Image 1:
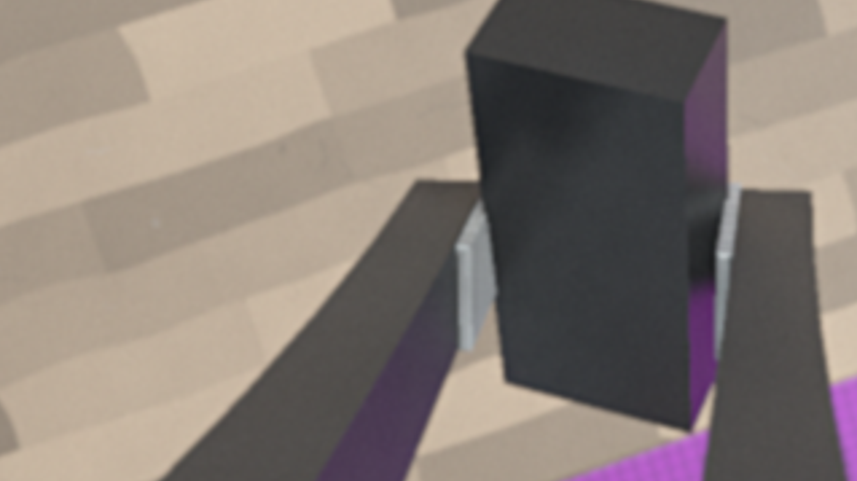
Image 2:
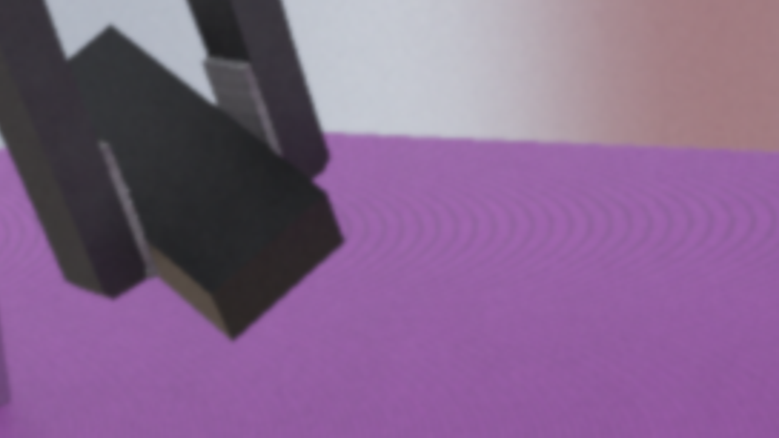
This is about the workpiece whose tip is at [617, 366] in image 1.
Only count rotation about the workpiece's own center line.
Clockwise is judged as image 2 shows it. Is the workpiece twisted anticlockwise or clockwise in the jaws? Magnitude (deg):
Anticlockwise, 16°
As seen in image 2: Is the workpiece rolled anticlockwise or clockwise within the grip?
Anticlockwise
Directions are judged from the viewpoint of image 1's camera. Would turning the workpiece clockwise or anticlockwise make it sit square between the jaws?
Anticlockwise
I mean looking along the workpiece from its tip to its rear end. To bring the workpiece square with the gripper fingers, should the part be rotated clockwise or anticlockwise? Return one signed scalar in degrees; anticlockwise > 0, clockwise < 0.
-16
